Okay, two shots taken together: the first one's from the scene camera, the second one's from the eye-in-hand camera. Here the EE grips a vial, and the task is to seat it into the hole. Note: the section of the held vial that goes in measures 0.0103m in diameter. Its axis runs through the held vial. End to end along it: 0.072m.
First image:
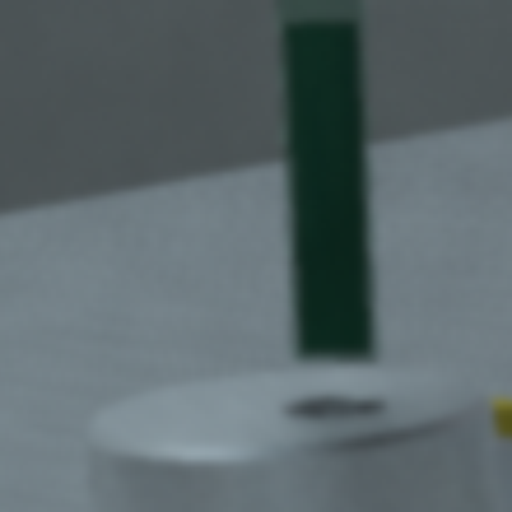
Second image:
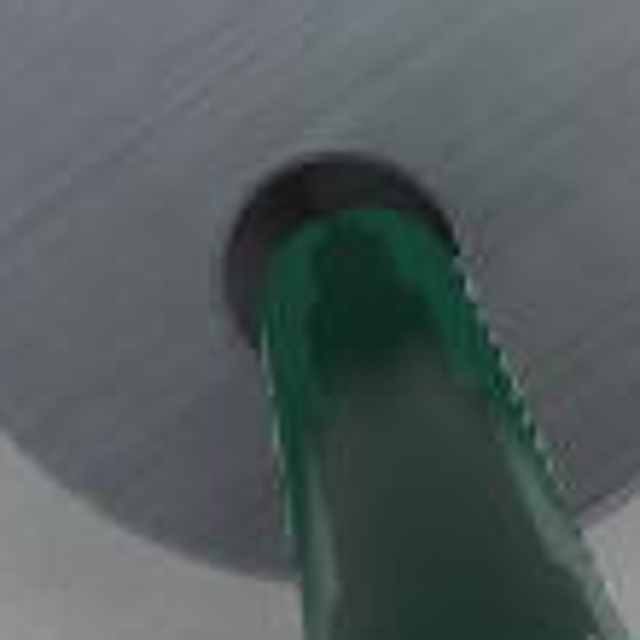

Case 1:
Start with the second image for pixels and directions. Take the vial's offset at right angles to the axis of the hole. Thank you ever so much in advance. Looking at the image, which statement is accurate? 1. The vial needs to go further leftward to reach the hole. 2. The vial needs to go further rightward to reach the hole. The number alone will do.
1

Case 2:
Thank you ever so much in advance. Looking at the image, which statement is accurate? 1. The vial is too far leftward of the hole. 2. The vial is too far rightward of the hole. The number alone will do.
2

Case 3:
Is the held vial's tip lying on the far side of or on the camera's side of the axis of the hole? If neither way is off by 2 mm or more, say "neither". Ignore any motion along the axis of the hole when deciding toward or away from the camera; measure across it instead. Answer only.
neither

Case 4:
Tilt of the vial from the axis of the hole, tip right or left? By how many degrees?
left, 9°

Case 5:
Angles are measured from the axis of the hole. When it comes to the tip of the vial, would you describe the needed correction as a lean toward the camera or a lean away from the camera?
Toward

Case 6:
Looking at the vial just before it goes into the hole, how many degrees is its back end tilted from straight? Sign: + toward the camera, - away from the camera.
+3°
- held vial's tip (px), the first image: (336, 362)
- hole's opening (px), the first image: (336, 406)
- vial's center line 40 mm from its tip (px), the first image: (321, 22)
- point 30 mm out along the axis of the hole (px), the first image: (311, 151)
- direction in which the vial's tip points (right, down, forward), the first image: [0.02, 0.99, -0.12]
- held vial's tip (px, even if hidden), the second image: (362, 304)
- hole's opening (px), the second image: (341, 280)
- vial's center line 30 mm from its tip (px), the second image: (428, 528)
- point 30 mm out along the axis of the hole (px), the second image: (272, 491)
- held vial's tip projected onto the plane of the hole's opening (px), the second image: (370, 277)
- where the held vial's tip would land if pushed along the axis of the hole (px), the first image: (340, 403)

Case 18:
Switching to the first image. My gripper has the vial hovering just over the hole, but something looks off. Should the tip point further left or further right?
Further right.

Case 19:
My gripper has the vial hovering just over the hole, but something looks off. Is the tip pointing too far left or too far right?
Too far left.
